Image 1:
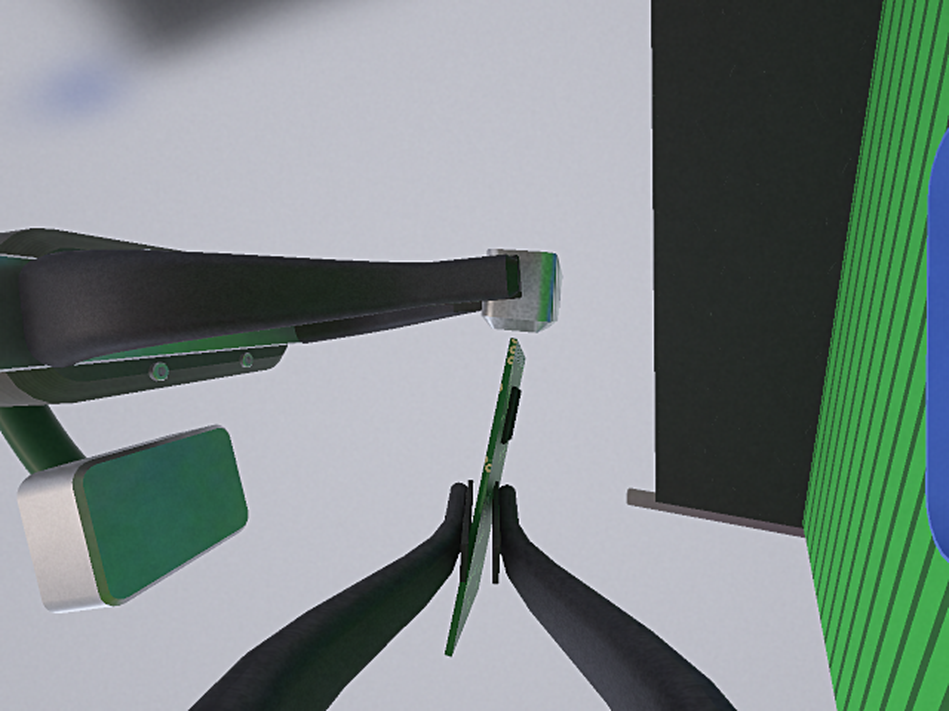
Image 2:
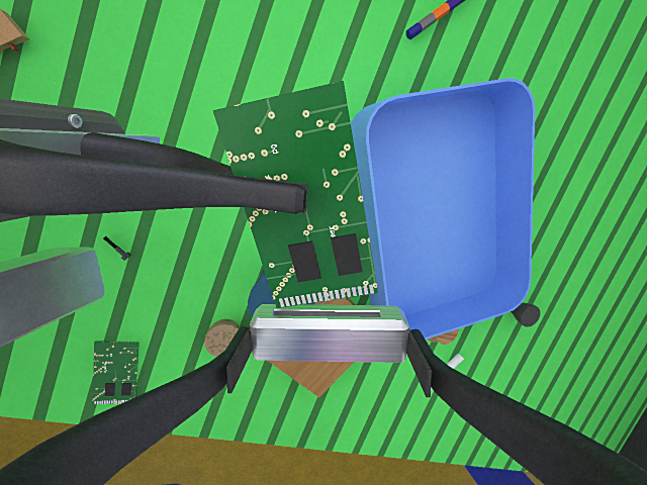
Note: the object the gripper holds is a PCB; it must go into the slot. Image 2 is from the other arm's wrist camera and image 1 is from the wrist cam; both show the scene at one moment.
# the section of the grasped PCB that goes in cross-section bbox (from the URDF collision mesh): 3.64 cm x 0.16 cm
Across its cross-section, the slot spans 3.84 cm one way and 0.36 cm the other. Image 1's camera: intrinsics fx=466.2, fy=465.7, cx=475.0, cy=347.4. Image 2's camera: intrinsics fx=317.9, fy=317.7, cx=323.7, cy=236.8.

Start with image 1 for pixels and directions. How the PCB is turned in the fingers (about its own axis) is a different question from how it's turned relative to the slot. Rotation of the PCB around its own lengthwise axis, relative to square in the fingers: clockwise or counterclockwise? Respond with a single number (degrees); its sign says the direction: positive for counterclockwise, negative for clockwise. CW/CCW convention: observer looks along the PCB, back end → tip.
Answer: 8
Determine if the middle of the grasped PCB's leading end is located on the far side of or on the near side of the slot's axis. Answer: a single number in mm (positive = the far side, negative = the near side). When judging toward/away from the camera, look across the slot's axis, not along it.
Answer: 0
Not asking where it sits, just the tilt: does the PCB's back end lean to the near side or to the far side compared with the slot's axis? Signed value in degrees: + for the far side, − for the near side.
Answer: -11
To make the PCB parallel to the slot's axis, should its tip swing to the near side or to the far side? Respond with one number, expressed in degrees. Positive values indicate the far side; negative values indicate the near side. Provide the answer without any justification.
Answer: -11
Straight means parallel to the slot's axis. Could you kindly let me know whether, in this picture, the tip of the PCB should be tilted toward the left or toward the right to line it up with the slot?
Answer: The tip should be tilted toward the left.
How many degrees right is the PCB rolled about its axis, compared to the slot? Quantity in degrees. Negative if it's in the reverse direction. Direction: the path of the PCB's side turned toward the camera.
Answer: 1
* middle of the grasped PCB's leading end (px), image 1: x=519, y=348
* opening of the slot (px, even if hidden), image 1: x=521, y=327
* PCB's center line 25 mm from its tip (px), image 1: x=499, y=445
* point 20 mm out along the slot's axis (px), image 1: x=514, y=404
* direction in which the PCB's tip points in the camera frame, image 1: [0.21, -0.97, 0.10]
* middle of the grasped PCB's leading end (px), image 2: x=326, y=299
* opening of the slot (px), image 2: x=326, y=313
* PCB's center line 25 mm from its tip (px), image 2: x=311, y=236
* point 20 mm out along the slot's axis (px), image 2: x=326, y=262
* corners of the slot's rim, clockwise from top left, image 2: x=274, y=309, x=379, y=311, x=381, y=316, x=272, y=315
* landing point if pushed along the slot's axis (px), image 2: x=326, y=313
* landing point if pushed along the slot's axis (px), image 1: x=521, y=327
